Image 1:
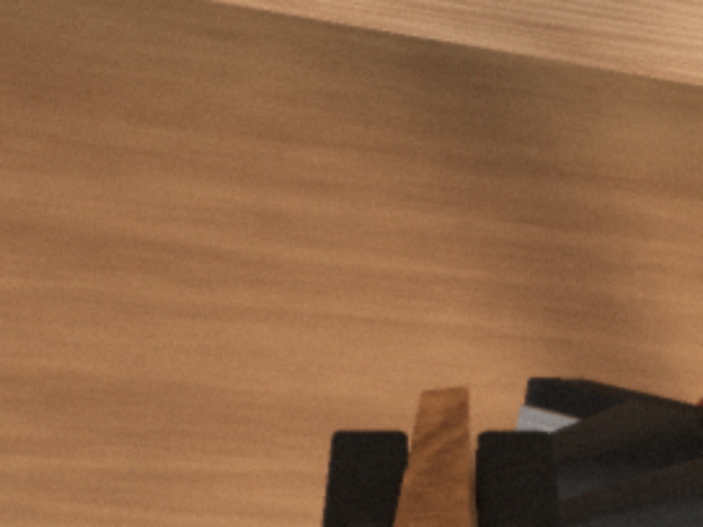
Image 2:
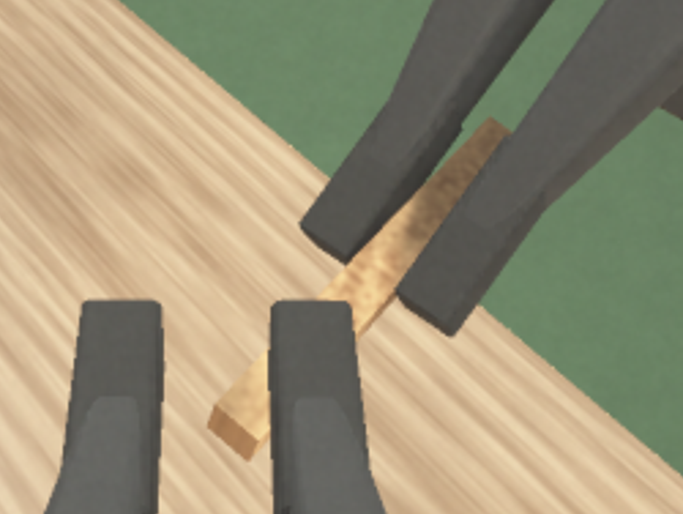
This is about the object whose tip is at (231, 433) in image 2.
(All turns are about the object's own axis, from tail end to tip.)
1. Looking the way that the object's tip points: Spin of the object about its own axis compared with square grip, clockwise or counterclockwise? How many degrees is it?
7° counterclockwise

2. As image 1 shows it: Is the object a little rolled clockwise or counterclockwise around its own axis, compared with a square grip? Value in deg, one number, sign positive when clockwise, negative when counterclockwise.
-7

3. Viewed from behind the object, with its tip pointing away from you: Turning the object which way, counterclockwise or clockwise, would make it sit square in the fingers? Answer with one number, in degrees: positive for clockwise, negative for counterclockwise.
7
